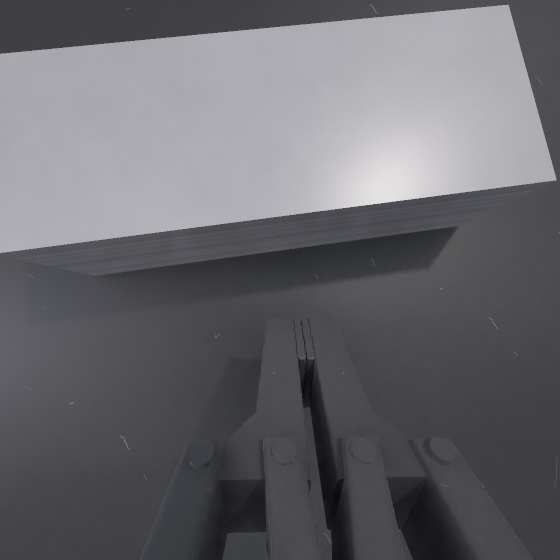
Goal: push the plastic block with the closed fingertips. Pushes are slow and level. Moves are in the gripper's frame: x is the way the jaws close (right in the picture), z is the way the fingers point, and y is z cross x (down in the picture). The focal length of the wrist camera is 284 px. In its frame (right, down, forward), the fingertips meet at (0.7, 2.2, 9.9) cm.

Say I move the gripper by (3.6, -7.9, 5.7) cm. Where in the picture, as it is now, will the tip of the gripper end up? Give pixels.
(388, 89)

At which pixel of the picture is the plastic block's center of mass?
(273, 158)

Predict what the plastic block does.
It slides, and turns counterclockwise by about 35° (seen from above).
